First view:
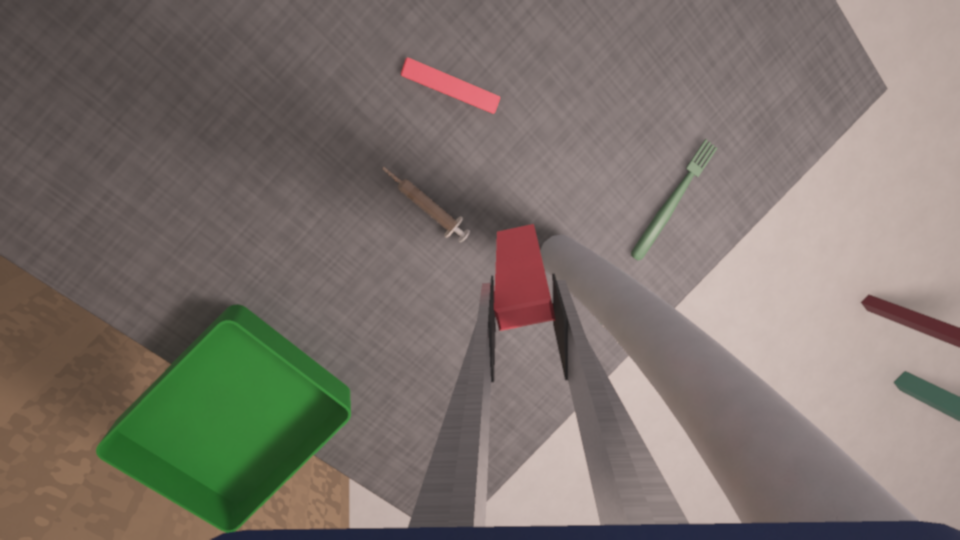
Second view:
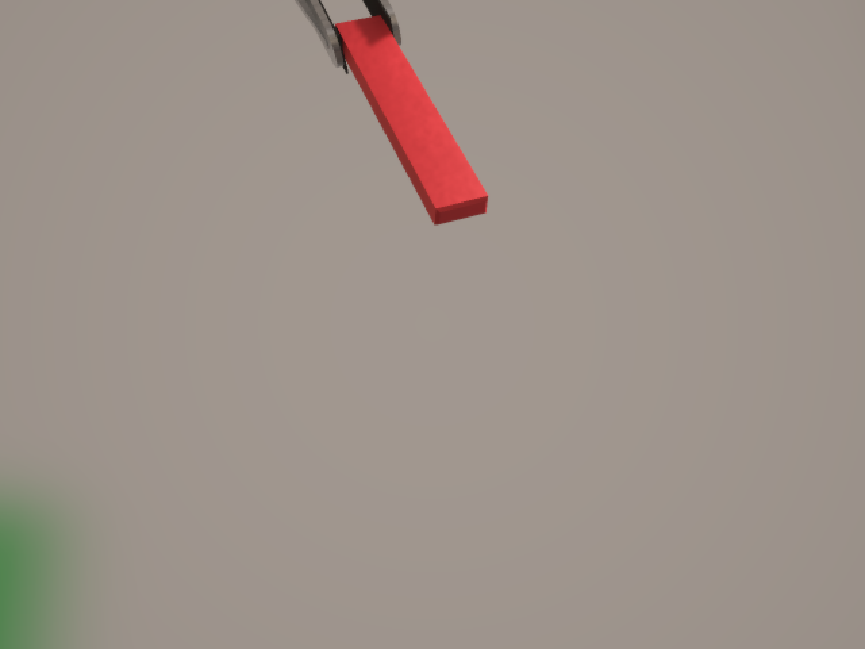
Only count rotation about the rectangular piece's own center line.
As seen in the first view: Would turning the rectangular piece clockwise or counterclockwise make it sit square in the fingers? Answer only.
Clockwise

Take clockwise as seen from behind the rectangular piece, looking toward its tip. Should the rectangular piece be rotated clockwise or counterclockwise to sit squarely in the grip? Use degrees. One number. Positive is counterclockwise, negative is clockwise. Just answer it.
-10

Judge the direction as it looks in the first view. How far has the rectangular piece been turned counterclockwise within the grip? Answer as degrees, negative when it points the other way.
10

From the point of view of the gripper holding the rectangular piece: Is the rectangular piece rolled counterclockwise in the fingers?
Yes
